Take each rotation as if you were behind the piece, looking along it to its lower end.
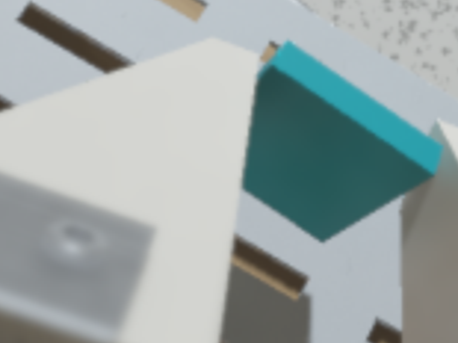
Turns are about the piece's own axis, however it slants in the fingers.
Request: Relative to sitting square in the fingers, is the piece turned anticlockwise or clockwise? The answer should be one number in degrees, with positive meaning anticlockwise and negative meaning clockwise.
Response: -12

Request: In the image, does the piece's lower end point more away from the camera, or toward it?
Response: away
